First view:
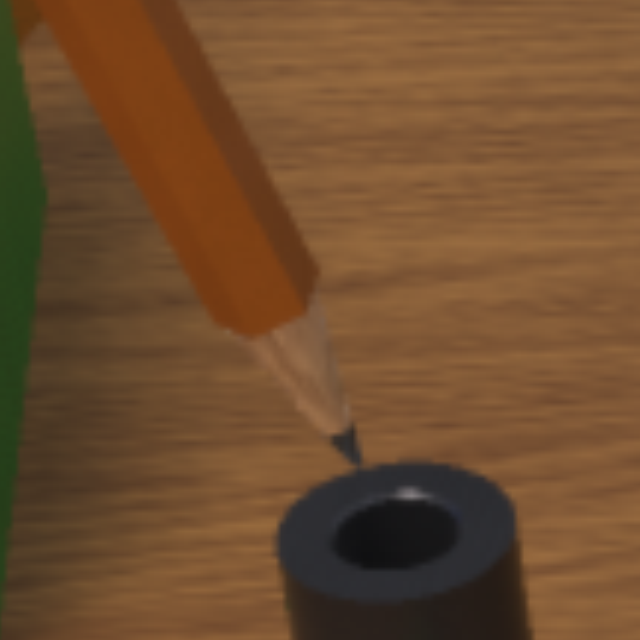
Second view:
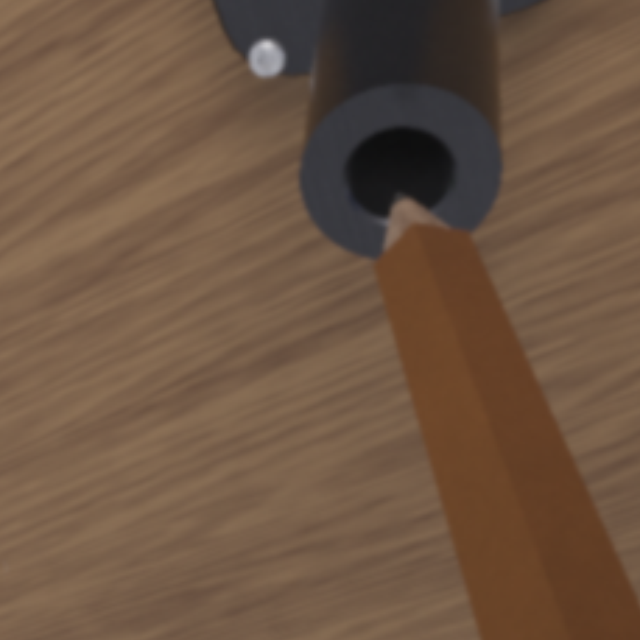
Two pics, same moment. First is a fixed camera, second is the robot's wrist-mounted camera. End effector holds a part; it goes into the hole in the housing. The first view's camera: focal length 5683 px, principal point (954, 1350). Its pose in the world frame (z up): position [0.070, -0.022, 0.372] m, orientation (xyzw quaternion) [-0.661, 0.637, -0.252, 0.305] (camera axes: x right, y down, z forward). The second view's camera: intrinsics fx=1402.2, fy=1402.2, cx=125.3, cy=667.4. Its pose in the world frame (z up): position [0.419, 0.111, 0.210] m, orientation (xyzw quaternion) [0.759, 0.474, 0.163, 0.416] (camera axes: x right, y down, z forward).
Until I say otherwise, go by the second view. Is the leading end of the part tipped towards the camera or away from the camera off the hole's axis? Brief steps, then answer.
Leading end at (399, 197)
50 mm back along its center line: (476, 408)
If it were straight, that would be at (382, 539)
The difference has a component of 114.5 px towards the camera
At about 8.86 px/mm, that's 114.5 / 8.86 = 12.9 mm
Its rear end leans asin(12.9 / 50) = 15° that way, so its leading end points away from the camera
Final answer: Away
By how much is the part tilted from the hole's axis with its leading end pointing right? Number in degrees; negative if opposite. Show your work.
Leading end at (399, 197)
50 mm back along its center line: (476, 408)
If it were straight, that would be at (382, 539)
The difference has a component of 83.9 px right
At about 12.47 px/mm, that's 83.9 / 12.47 = 6.7 mm
Its rear end leans asin(6.7 / 50) = 8° that way, so its leading end points left
Final answer: -8
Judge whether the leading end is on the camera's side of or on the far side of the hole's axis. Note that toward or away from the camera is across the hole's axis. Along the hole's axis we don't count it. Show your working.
The second view: leading end at (399, 197), hole at (399, 177)
The first view: leading end at (357, 464), hole at (396, 530)
Let g be the gap along the axis, d the offset away from the second view's camera, and s the offset to the right in the second view
s ≈ 0.1 mm
In the second view it looks 2.0 mm out along the axis: 0.54 g + 0.84 d = 2.0
In the first view it looks 6.5 mm out along the axis: 0.82 g + 0.46 d + 0.34 s = 6.5
Solving: g = 10.2 mm, d = -4.2 mm
Final answer: Camera's side
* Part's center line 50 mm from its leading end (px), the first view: (139, 62)
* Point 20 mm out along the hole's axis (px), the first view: (369, 351)
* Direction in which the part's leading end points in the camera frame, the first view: [0.29, 0.57, 0.77]
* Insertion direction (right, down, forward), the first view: [0.06, 0.72, 0.69]
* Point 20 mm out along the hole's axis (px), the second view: (393, 287)
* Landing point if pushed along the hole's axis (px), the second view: (402, 144)
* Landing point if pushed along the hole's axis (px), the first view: (371, 554)
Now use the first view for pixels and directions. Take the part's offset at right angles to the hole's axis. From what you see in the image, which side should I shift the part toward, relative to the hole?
The right
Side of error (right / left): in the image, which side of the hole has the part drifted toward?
Left
